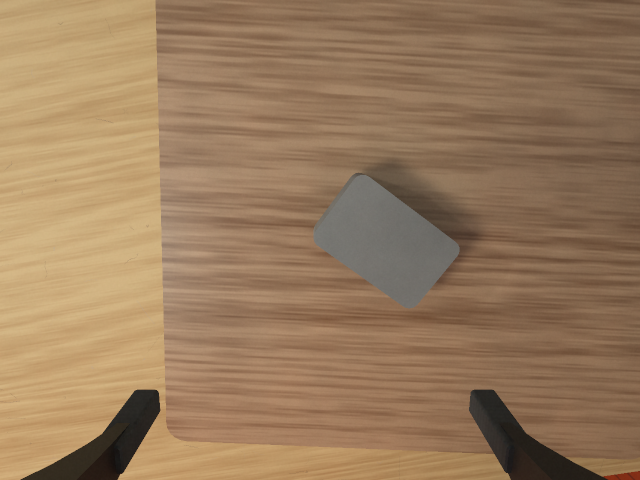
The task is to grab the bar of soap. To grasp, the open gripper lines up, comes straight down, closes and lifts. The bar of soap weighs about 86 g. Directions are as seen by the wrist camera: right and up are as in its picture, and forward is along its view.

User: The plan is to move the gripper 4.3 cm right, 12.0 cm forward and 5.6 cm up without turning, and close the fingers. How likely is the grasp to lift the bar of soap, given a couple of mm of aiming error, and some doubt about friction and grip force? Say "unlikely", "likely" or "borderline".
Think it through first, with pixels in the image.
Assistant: Open fingertips: (299, 240) and (468, 240)
Their height above the table: 2.1 cm
Way in: clear.
The fingers overlap it by 0.3 cm from their tips.
Width at the pads: 9.2 cm
Once gripped, the pads press on it about 5° from head-on.
Weight: about 86 g
Center of mass: (383, 239), 0.1 cm horizontally from the middle of where it's gripped
The pads can hold that.
Answer: likely
